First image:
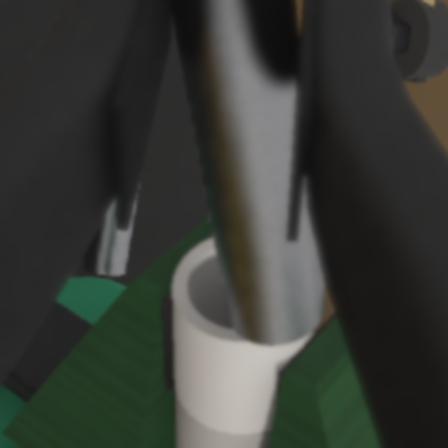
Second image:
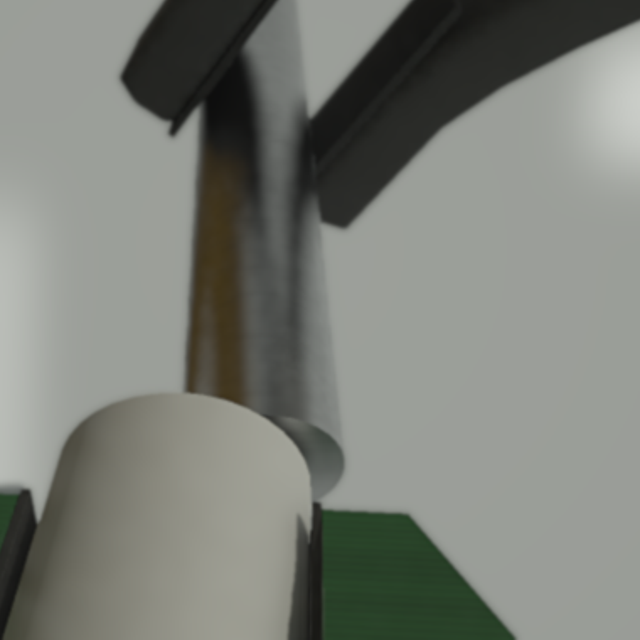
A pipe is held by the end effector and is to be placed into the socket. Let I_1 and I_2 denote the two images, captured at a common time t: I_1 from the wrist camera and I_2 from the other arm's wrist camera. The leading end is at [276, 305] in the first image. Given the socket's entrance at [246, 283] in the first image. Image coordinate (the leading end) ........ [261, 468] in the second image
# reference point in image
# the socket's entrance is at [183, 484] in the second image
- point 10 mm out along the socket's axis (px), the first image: [247, 229]
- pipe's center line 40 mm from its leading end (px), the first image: [242, 65]
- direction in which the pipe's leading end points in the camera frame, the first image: [0.04, 0.79, 0.61]
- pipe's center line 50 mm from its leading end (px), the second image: [253, 105]
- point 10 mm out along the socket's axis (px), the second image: [198, 391]
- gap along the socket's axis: 1 mm
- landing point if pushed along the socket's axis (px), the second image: [261, 478]
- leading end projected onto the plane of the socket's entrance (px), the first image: [276, 310]
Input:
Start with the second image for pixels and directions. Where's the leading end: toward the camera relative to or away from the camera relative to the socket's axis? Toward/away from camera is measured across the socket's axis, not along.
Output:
toward
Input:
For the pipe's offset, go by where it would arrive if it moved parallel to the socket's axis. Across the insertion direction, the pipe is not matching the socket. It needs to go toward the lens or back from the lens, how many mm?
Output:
Back from the lens, 2 mm.
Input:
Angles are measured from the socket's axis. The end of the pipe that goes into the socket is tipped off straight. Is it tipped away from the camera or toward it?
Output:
away
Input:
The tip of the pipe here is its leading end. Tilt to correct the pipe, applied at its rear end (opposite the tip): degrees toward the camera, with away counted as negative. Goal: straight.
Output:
-6°
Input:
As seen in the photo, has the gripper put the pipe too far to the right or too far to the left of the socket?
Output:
It has put it too far to the right.
